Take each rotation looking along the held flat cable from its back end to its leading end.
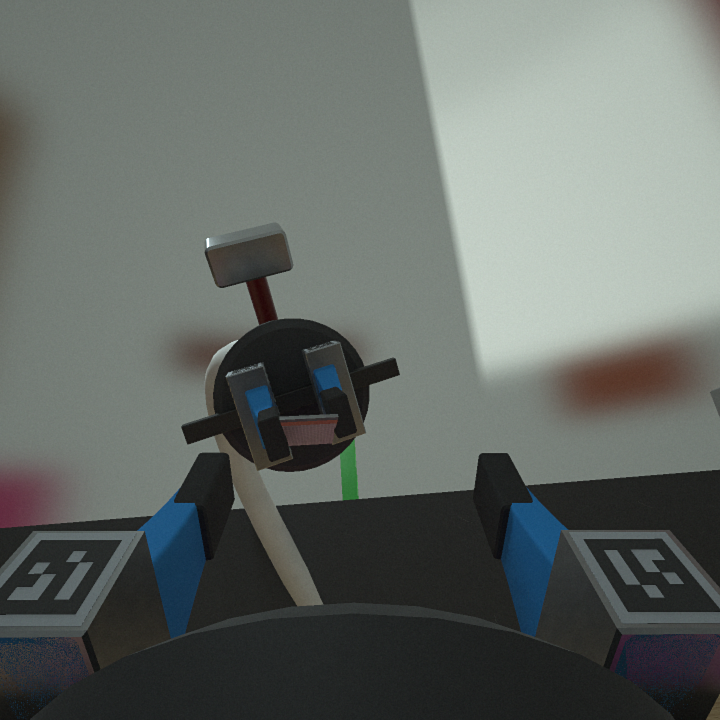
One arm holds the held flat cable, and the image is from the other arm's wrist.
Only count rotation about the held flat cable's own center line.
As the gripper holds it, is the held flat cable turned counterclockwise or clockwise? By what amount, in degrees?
16° counterclockwise
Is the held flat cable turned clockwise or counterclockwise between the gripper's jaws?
Counterclockwise
